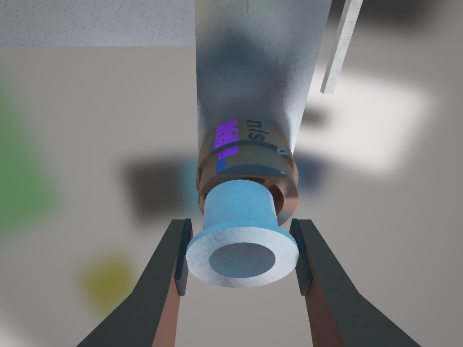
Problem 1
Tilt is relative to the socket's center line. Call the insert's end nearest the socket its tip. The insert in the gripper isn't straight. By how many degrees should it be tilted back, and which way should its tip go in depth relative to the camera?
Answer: 2.0°, tip away from the camera

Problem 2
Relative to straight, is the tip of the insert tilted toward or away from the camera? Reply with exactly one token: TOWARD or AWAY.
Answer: TOWARD

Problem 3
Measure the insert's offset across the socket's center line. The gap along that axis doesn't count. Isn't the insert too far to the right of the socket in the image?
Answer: No

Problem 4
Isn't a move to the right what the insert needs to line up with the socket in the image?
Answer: Yes
